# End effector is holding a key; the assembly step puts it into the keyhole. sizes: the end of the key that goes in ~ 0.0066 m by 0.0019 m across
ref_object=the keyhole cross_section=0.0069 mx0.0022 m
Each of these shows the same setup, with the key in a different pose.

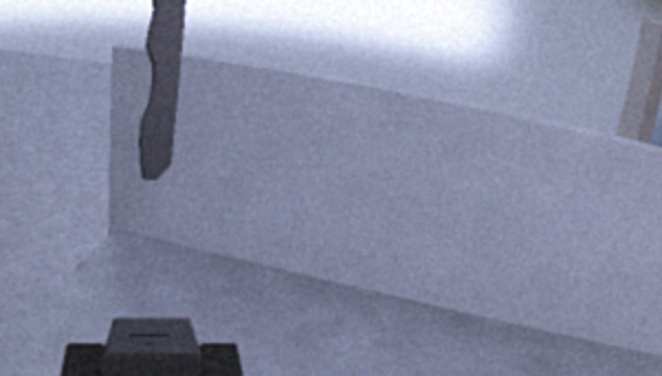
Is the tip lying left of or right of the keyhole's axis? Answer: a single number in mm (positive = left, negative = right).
0
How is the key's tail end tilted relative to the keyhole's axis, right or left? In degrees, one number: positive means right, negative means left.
6

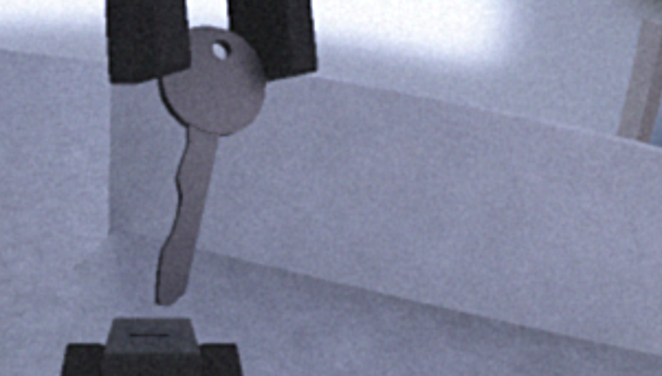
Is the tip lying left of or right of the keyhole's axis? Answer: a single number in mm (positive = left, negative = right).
-2
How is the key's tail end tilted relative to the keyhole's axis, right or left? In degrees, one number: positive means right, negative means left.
13

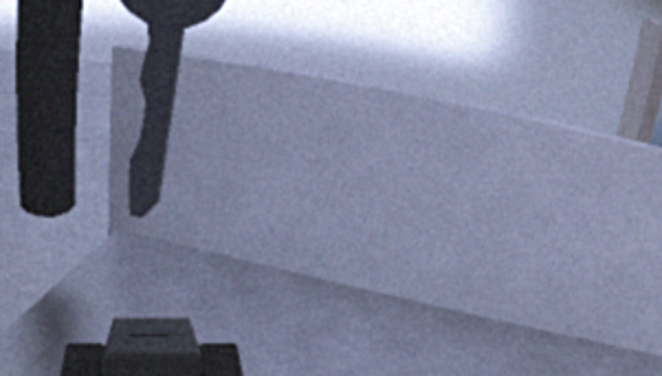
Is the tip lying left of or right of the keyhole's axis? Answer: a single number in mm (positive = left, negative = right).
2
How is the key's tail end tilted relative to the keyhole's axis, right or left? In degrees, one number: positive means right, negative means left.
8

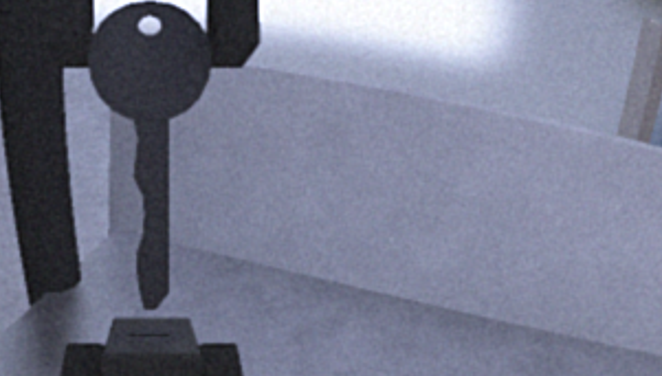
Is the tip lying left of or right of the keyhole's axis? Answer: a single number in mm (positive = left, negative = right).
0
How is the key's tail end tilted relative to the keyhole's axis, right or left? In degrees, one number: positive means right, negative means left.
0
